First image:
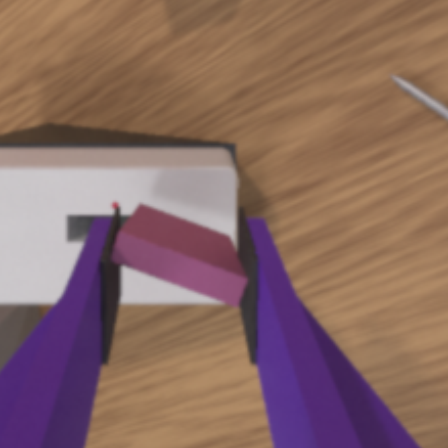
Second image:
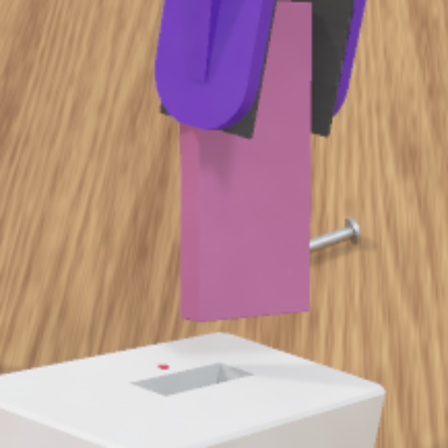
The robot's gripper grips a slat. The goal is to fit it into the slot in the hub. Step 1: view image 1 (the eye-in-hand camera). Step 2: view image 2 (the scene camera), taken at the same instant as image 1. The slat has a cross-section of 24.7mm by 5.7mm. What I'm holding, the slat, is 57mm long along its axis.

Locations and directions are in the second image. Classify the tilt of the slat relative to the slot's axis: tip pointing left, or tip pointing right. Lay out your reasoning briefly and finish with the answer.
Tip at x=246, y=315
30 mm back along its center line: x=246, y=151
If it were straight, that would be at x=275, y=156
The difference has a component of 28.9 px left
At about 5.64 px/mm, that's 28.9 / 5.64 = 5.1 mm
Its tail end leans asin(5.1 / 30) = 10° that way, so its tip points right
Answer: Right
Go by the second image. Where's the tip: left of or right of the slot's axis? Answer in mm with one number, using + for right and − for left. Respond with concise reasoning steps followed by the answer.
Tip at x=246, y=315, slot at x=194, y=378
Gap along the axis ≈ 8.9 mm
Pushed straight in, it lands at x=238, y=360
Its miss has a component of 40.4 px right
Scale that way ≈ 5.66 px/mm
Offset = 40.4 / 5.66 = 7.1 mm
Answer: 7.1
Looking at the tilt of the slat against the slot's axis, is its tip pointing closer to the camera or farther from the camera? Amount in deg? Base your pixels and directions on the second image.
6° closer
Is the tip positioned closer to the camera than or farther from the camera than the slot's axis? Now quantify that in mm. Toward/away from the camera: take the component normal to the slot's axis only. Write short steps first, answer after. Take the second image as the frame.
The second image: tip at x=246, y=315, slot at x=194, y=378
The first image: tip at x=181, y=229, slot at x=115, y=228
Let g be the gap along the axis, d the offset away from the second image's camera, and s the offset to the right in the second image
s ≈ 7.1 mm
In the second image it looks 13.1 mm out along the axis: 0.96 g + 0.28 d = 13.1
In the first image it looks -4.1 mm out along the axis: 0.33 g - 0.7 d + 0.63 s = -4.1
Solving: g = 8.9 mm, d = 16.4 mm
Answer: 16.4 mm farther
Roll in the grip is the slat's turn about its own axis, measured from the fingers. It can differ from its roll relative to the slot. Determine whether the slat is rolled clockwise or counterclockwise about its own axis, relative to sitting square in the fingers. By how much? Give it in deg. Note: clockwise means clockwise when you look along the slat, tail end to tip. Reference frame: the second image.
20° clockwise
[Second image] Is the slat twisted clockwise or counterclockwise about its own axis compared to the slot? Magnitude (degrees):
20° clockwise
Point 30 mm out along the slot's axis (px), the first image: x=104, y=270
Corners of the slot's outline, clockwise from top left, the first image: x=65, y=215, x=164, y=215, x=165, y=242, x=66, y=242
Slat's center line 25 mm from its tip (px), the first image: x=180, y=243
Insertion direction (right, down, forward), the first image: [0.00, -0.18, 0.98]
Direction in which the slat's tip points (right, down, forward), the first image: [0.01, 0.01, 1.00]
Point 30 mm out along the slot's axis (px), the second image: x=223, y=213
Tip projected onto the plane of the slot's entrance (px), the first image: x=181, y=218
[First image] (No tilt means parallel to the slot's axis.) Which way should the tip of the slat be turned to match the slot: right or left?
Left
